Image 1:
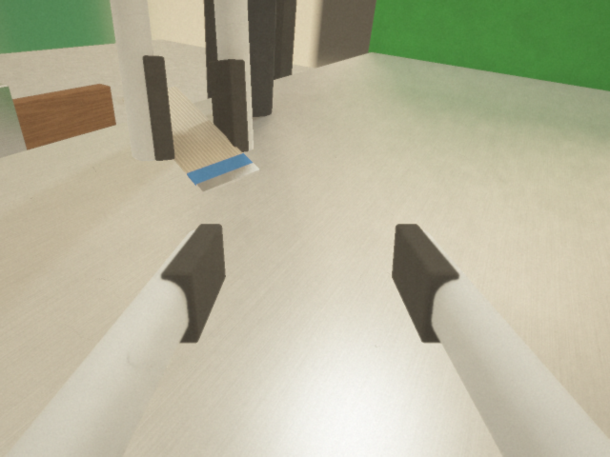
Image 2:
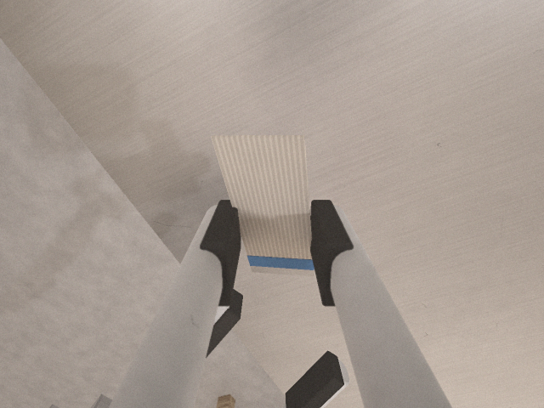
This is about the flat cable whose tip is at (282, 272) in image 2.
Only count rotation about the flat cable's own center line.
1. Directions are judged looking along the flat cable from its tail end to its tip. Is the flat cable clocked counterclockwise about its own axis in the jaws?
no

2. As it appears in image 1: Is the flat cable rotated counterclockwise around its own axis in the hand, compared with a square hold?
yes

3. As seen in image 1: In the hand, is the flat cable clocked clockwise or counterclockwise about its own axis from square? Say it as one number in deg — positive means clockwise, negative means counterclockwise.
-9

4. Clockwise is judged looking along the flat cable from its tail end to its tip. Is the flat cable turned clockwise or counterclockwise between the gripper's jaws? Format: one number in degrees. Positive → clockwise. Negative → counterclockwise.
9
